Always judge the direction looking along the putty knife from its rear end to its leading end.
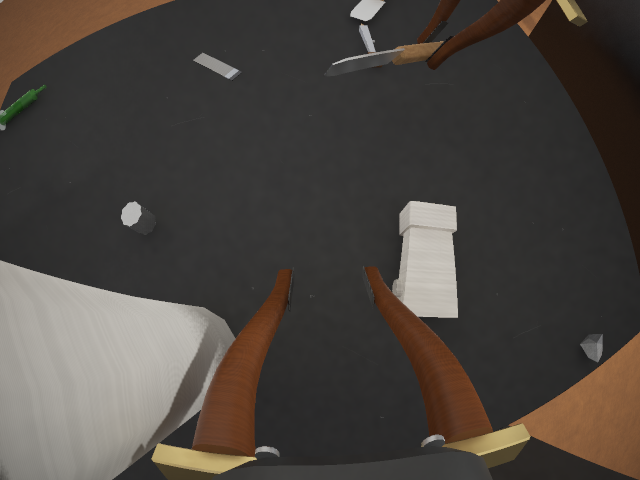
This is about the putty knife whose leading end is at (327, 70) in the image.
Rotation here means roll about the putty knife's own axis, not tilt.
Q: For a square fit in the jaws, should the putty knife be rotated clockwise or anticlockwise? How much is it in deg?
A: clockwise, 9.0 deg
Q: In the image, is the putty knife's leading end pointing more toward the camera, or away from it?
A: toward
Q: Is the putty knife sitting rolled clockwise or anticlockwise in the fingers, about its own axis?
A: anticlockwise
